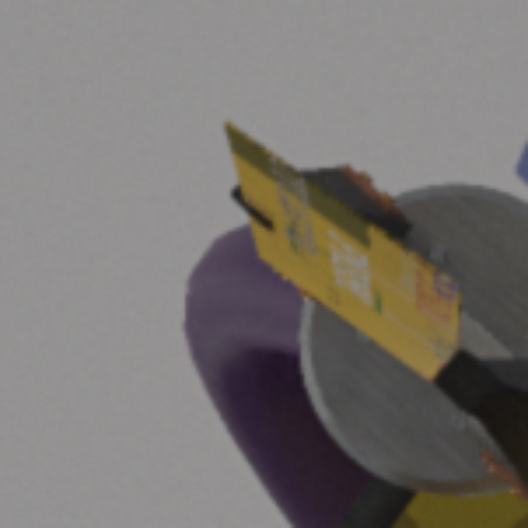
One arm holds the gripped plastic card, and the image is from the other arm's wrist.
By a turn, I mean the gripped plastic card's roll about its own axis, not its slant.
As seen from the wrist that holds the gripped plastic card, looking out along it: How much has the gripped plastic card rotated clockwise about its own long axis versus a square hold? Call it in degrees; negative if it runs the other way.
+6.7
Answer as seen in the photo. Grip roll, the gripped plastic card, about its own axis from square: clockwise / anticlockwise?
anticlockwise
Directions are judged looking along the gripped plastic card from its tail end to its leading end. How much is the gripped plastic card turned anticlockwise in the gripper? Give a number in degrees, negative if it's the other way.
-6.7
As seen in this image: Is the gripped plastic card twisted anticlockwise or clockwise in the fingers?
anticlockwise
